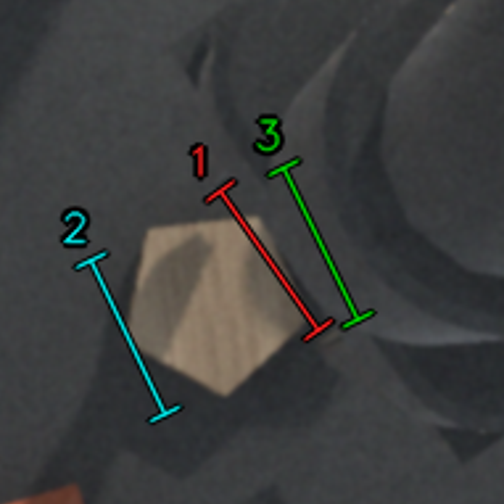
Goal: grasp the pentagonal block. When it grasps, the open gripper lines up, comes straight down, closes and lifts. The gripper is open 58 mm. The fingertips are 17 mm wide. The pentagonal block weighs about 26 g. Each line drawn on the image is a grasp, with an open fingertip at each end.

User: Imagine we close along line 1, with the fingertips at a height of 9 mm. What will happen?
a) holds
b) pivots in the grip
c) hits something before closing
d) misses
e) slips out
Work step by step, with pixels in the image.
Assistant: Open fingertips: (220, 191) and (318, 330)
Way in: clear.
The fingers overlap it by 9 mm from their tips.
Width at the pads: 44 mm
Once gripped, the pads press on it about 20° from head-on.
Weight: about 26 g
Center of mass: (211, 301), 23 mm horizontally from the middle of where it's gripped
The pads can hold that.
Answer: a
